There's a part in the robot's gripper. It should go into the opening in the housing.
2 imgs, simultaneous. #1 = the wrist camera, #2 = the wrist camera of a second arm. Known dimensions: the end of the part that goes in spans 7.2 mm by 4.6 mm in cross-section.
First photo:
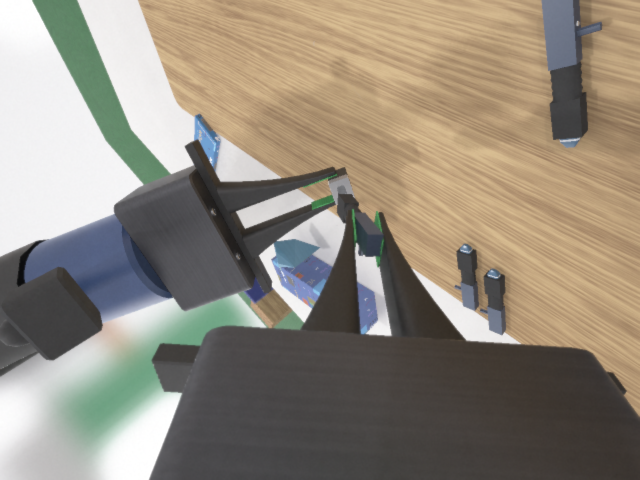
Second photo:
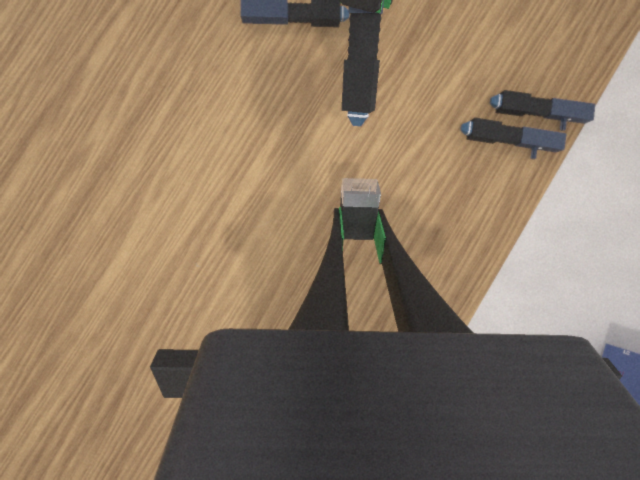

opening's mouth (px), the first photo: (342,191)
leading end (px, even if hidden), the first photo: (341,200)
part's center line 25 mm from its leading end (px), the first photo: (352,215)
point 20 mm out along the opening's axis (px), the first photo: (344,203)
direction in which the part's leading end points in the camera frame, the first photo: [-0.15, -0.40, 0.90]
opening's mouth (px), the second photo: (361,186)
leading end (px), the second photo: (357,125)
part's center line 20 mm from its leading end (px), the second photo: (361,64)
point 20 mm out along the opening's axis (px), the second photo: (366,140)
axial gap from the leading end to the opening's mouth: 25.7 mm
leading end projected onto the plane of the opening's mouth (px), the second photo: (351,186)
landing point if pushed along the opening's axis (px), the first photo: (339,185)
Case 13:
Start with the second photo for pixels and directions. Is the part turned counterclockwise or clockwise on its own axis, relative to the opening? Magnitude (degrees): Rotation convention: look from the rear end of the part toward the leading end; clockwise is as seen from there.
23° clockwise
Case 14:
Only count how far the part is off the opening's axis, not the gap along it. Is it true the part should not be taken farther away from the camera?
No
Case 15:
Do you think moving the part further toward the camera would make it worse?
Yes
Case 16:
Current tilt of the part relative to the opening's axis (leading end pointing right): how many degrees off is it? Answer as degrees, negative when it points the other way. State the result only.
2
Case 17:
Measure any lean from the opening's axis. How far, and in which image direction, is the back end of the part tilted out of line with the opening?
2° to the left
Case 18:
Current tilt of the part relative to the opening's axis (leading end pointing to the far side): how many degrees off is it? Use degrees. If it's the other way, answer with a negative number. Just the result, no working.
-9
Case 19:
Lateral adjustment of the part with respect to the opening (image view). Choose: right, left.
Right
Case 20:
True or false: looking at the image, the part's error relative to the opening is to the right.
False
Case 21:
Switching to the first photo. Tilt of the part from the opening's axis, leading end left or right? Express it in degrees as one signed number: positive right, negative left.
-9
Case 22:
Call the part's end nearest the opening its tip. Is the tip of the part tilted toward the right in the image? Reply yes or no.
no
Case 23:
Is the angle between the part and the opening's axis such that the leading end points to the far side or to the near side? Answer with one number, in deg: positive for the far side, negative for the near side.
2
